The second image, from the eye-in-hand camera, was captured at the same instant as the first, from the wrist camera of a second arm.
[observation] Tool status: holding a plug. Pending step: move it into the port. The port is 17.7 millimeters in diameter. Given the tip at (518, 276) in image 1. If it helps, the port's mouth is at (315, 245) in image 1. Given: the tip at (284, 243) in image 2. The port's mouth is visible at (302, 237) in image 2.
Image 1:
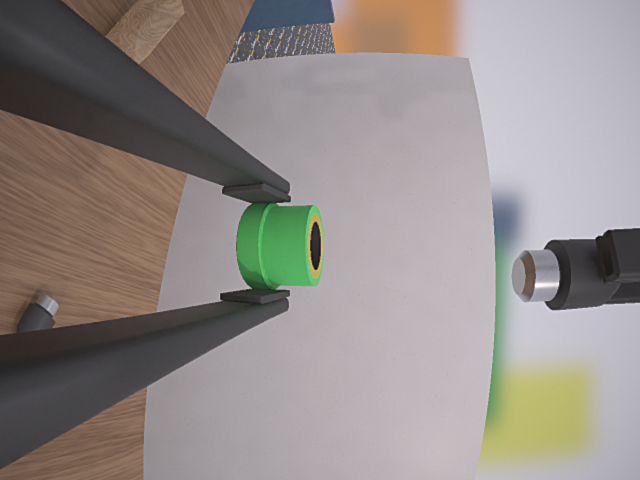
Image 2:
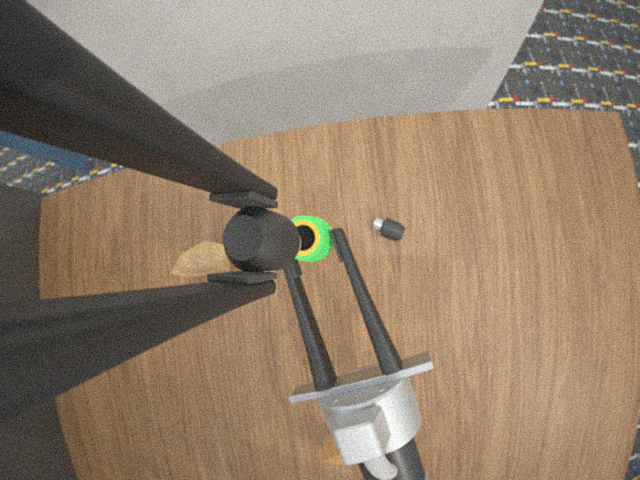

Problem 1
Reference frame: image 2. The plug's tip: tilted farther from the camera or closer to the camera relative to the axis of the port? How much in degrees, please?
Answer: closer, 1°
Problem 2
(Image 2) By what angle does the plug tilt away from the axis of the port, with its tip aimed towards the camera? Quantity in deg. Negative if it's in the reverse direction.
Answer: 1
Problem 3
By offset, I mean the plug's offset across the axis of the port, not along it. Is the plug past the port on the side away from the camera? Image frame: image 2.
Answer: No
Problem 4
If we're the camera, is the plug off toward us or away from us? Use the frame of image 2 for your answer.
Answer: toward us
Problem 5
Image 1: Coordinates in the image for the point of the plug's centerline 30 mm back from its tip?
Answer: (589, 273)
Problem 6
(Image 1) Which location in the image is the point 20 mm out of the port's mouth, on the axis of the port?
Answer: (371, 245)
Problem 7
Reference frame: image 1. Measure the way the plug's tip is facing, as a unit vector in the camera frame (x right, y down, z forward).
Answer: [-0.98, 0.01, 0.20]
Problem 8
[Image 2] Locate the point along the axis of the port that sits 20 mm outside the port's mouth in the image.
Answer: (292, 236)
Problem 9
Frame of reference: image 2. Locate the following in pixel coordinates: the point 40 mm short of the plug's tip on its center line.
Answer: (242, 237)
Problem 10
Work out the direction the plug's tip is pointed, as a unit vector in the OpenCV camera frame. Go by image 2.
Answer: [0.26, 0.06, 0.96]
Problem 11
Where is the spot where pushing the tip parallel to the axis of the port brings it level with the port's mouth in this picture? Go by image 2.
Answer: (322, 247)
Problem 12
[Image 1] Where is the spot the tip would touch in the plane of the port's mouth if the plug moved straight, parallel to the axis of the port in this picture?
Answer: (308, 277)
